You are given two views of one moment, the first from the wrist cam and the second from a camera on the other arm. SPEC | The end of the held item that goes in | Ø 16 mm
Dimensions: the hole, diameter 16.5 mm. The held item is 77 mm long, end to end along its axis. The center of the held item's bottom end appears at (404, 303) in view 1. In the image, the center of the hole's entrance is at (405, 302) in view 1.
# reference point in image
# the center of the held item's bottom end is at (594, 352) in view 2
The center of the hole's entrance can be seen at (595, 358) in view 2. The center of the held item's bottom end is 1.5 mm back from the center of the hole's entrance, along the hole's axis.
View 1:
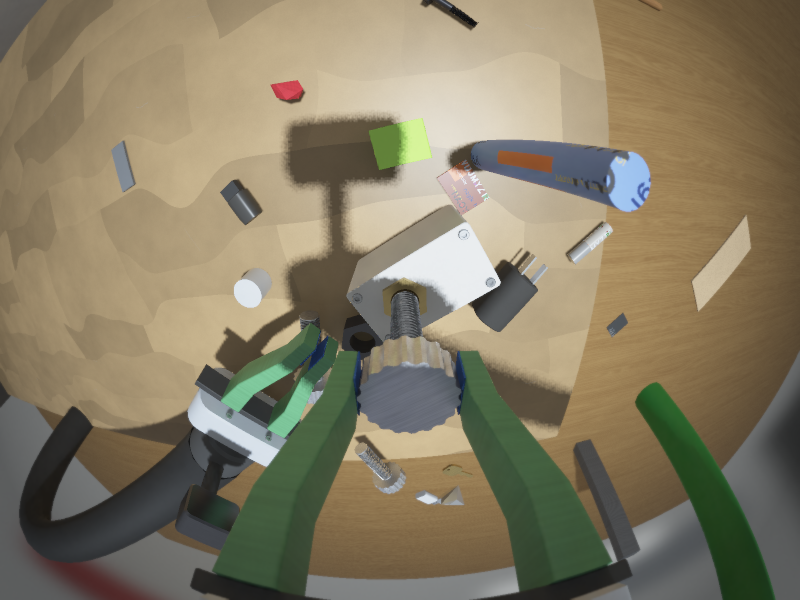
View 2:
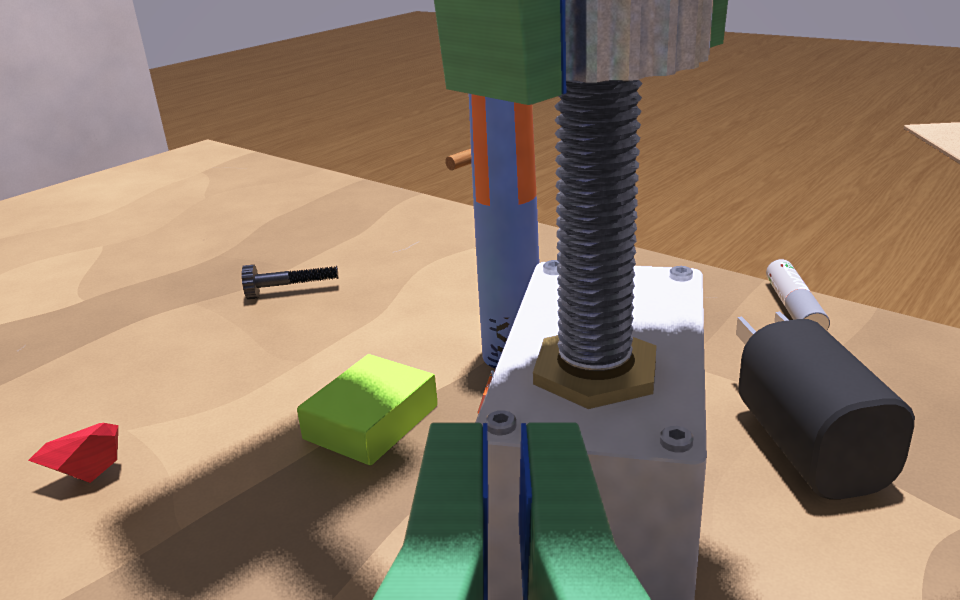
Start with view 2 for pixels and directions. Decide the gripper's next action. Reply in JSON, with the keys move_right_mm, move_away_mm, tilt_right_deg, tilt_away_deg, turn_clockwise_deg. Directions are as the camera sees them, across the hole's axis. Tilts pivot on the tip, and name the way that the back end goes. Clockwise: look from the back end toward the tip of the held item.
{"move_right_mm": 0.2, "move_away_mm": -0.1, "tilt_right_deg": 0, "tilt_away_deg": 0, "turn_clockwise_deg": 0}
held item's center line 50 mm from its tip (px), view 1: (407, 357)
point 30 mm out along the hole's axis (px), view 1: (406, 330)
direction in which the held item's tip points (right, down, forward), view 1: [-0.01, -0.46, 0.89]
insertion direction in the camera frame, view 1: [0.00, -0.46, 0.89]
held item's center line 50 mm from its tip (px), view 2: (597, 122)
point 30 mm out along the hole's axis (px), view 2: (596, 229)
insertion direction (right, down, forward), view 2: [0.06, 0.89, 0.45]
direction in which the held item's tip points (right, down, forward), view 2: [0.05, 0.89, 0.45]
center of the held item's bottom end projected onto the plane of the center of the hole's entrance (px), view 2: (594, 358)
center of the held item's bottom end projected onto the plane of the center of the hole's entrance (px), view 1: (404, 301)
